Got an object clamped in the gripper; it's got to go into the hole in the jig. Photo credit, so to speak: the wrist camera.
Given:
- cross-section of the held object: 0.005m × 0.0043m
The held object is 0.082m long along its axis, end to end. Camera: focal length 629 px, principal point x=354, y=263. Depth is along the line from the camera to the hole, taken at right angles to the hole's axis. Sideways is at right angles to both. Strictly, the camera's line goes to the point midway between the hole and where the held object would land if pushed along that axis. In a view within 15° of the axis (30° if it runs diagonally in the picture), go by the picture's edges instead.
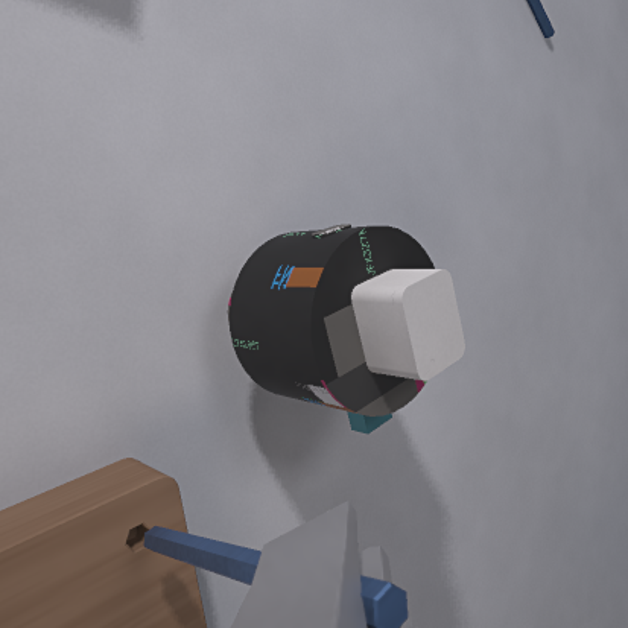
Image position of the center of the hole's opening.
x=139, y=537
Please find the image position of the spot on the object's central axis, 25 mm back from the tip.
x=197, y=551
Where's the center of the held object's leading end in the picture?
x=154, y=538
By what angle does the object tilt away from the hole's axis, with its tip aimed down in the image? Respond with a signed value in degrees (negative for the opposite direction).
5
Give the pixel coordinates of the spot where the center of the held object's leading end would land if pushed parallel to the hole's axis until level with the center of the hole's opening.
x=136, y=526
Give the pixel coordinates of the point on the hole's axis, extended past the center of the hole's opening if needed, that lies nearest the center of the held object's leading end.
x=157, y=550
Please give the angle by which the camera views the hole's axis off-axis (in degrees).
32 degrees
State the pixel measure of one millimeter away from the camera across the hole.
3.9
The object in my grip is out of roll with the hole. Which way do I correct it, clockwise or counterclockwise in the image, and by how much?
Clockwise, by 11°.
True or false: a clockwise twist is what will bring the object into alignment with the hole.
True
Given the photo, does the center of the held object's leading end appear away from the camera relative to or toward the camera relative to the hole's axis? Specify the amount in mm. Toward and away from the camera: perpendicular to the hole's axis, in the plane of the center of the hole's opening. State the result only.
toward, 2.3 mm
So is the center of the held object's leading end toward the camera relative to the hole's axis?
yes
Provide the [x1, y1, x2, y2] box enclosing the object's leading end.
[143, 526, 165, 551]
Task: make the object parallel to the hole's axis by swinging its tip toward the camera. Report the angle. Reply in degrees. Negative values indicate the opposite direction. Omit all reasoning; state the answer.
16
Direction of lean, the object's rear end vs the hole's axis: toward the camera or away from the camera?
toward
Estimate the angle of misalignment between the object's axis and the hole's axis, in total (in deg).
16 degrees
